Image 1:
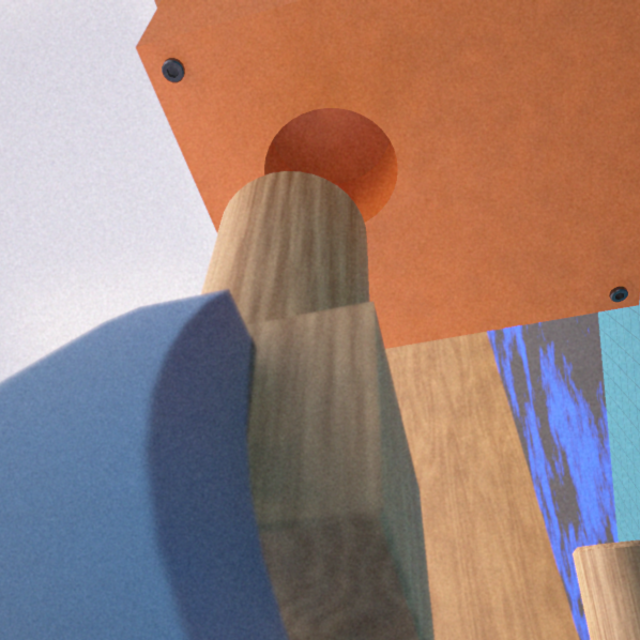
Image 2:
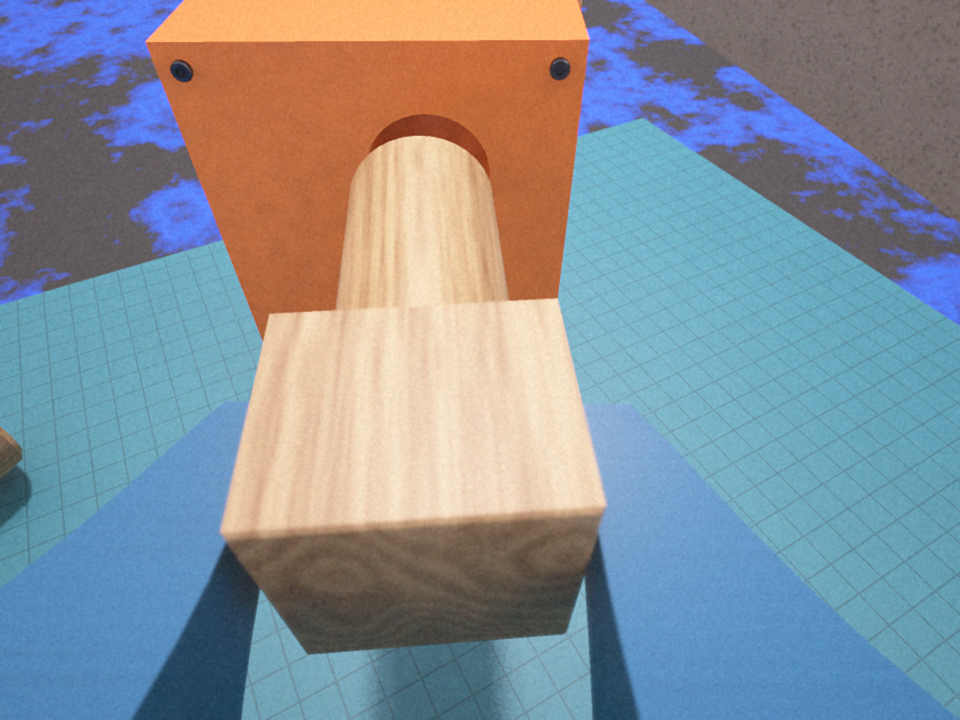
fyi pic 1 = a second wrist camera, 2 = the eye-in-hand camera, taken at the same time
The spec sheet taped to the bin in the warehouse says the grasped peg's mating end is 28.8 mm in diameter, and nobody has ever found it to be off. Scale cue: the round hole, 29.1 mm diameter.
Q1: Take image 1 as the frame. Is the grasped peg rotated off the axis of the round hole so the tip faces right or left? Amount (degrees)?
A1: 1° right
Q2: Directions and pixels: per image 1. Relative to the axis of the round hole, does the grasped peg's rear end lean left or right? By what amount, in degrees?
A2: 1° left
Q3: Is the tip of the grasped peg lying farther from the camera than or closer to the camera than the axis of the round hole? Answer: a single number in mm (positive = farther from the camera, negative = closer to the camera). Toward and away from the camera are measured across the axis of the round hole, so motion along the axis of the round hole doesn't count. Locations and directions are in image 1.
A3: 1.9
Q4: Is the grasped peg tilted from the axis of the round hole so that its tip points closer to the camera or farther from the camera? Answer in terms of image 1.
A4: Farther
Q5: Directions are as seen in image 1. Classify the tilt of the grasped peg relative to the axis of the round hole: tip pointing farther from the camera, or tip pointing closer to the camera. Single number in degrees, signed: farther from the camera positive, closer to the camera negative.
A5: 4
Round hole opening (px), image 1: [330, 174]
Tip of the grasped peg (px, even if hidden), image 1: [293, 236]
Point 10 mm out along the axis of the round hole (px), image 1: [330, 198]
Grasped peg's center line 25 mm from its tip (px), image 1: [285, 313]
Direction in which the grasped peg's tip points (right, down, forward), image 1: [0.03, -0.68, 0.73]
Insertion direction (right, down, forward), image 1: [0.02, -0.73, 0.68]
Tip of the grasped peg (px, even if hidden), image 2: [421, 198]
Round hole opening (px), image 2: [428, 173]
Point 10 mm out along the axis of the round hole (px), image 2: [426, 197]
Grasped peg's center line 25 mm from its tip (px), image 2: [423, 278]
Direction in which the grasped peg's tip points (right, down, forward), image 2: [-0.07, -0.74, 0.66]
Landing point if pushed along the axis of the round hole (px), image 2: [427, 144]
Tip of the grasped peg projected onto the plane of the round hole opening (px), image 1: [298, 180]
